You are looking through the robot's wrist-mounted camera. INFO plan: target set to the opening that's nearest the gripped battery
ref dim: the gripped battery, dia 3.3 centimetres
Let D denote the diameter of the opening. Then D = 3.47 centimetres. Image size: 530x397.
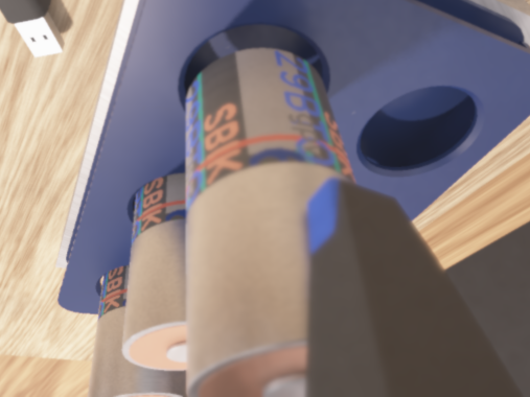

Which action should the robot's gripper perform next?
It's lined up and straight, so guide it straight in.
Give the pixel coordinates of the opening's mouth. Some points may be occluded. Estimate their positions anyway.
x=255, y=89
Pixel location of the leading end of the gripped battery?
x=256, y=105
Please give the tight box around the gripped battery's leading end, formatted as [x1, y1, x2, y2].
[186, 47, 324, 152]
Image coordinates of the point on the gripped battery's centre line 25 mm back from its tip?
x=270, y=188
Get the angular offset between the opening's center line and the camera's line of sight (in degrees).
40
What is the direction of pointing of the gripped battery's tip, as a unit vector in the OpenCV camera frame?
[-0.12, -0.72, 0.68]
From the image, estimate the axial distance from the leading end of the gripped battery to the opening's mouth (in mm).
6
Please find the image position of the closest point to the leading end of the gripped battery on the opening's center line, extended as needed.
x=258, y=106
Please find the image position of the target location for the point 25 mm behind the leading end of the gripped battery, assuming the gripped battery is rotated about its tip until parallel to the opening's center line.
x=270, y=188
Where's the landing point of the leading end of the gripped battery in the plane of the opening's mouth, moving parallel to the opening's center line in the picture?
x=253, y=89
